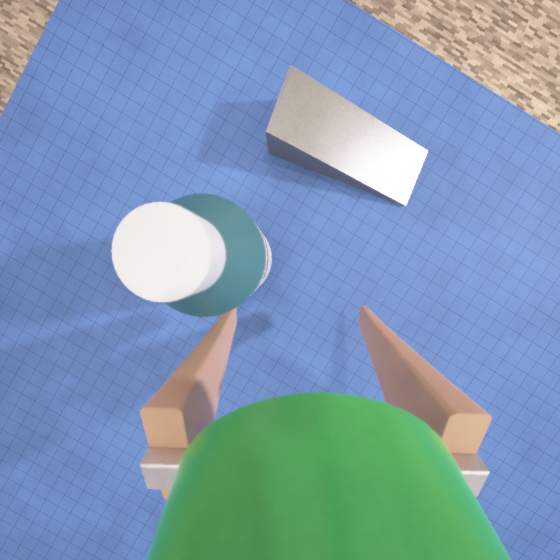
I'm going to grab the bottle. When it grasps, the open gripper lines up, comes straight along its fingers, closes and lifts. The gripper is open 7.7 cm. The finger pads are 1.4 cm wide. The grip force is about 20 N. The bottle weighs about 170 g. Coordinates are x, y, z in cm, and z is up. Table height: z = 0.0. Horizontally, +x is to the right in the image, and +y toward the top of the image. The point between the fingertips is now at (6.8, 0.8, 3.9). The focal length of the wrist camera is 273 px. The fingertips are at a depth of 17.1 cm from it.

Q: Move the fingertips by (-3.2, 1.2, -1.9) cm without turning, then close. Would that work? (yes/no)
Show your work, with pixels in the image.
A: Open fingertips: (194, 290) and (305, 292)
Their height above the table: 2.1 cm
Way in: clear.
The fingers overlap it by 3.1 cm from their tips.
They only catch its edge, so the first finger pushes it aside.
Answer: no

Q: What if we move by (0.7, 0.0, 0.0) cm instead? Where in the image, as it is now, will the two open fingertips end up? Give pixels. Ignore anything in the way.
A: (248, 312) and (370, 314)

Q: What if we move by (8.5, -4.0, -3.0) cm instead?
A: (358, 358) and (462, 360)
